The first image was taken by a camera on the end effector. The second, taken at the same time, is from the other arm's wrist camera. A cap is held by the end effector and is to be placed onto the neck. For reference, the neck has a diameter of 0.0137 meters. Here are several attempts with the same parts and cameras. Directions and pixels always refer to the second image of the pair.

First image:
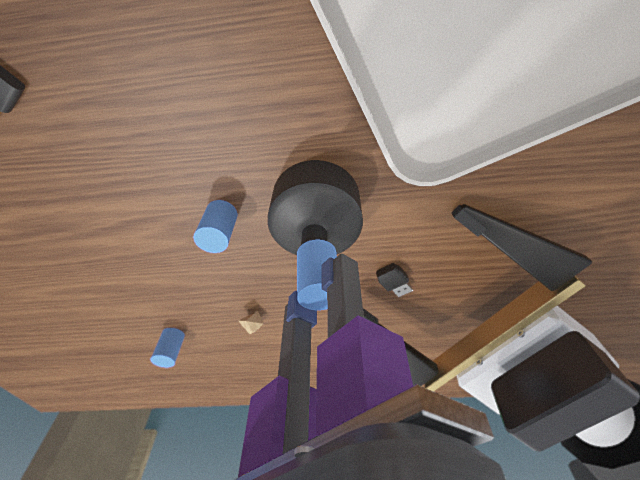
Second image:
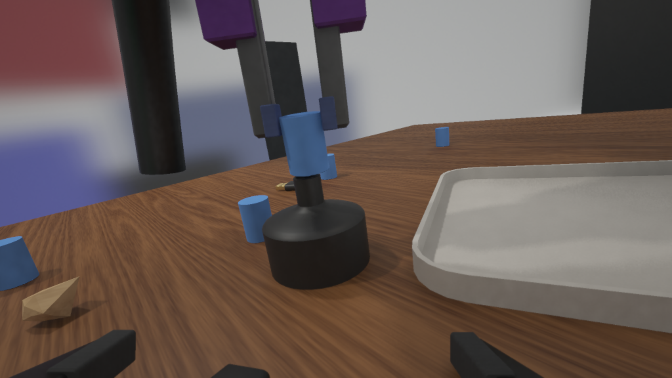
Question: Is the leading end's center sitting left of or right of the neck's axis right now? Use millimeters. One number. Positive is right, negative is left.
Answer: 2.0

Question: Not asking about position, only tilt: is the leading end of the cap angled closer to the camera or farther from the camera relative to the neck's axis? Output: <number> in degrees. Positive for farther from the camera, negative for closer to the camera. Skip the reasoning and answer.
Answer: 5

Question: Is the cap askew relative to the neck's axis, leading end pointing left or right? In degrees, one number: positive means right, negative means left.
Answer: 1
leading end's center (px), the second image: (309, 170)
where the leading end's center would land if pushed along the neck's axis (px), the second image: (310, 175)

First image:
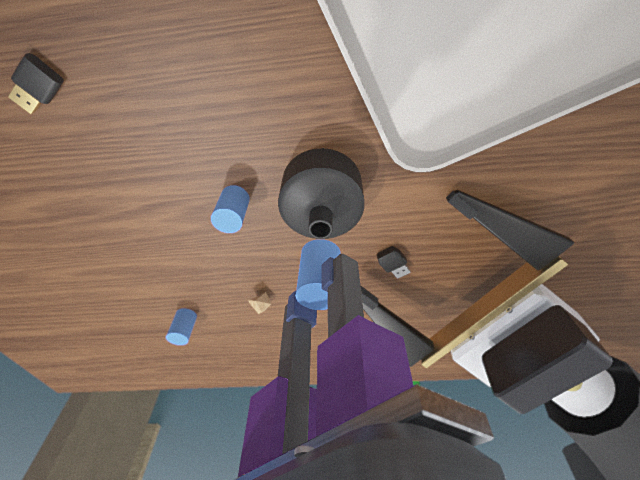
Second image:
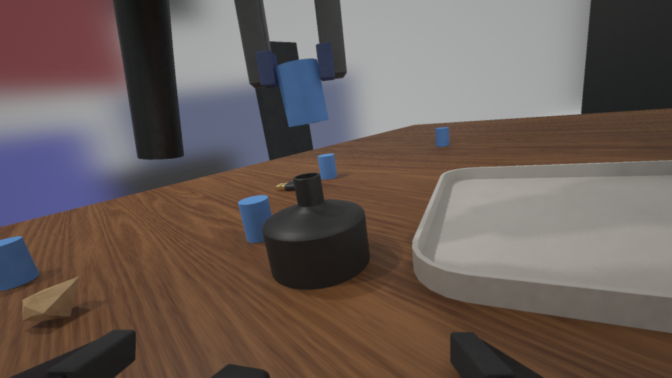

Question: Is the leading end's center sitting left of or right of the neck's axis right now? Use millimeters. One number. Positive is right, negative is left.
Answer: 5.3

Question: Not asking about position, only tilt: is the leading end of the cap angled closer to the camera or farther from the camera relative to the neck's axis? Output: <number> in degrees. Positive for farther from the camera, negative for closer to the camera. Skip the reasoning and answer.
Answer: -1

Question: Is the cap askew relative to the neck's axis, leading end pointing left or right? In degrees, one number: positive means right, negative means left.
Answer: 3
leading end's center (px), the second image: (308, 123)
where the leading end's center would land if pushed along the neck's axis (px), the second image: (316, 173)

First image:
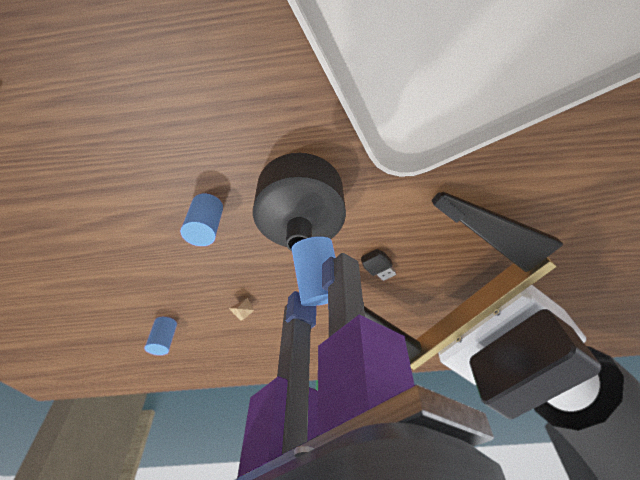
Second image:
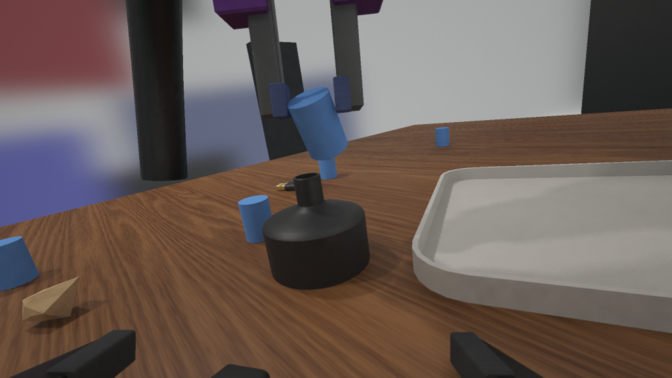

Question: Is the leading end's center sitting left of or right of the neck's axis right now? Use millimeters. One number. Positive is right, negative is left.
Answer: 12.9

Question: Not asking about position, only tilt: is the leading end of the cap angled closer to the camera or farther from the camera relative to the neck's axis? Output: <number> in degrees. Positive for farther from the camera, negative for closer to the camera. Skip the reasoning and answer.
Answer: 20

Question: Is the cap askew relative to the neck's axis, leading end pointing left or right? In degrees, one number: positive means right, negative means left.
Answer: 14
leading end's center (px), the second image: (328, 148)
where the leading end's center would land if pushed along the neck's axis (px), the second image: (332, 172)

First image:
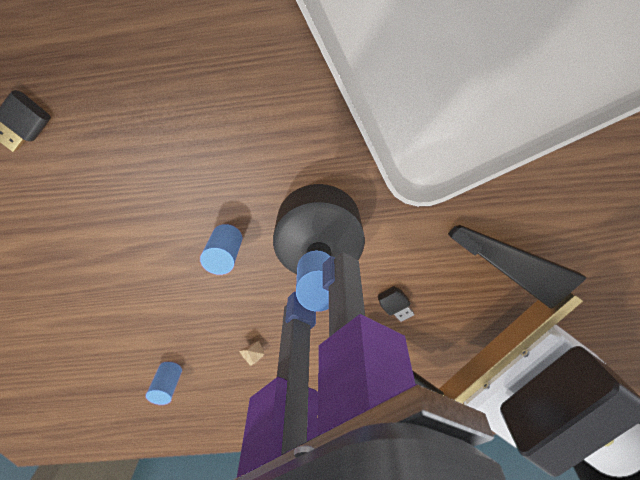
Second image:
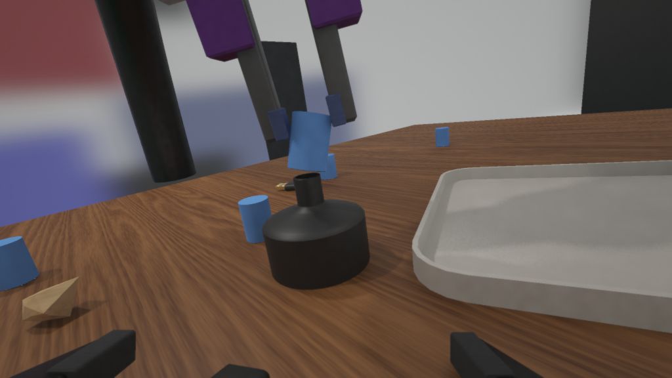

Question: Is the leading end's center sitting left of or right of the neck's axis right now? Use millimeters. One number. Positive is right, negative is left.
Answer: 0.8

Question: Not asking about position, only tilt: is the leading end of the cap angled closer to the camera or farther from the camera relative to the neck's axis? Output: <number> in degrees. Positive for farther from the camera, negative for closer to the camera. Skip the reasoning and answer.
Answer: -6

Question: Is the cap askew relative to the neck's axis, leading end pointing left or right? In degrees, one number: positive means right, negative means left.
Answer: -15
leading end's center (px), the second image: (307, 169)
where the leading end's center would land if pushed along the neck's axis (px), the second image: (307, 174)

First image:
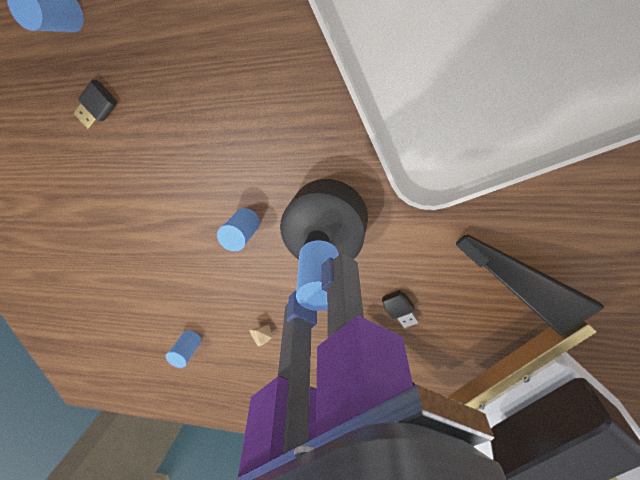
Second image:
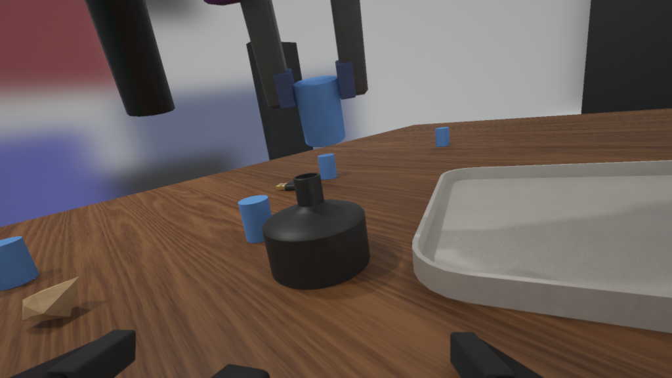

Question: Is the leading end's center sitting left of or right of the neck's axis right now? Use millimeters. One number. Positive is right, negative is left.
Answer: 12.0

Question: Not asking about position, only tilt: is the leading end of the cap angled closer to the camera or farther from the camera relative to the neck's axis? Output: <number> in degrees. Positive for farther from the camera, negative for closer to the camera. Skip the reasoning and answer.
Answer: 15

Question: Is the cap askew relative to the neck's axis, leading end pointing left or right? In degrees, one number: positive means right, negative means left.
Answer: 2
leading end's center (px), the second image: (325, 139)
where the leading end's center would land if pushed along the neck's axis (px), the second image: (330, 172)
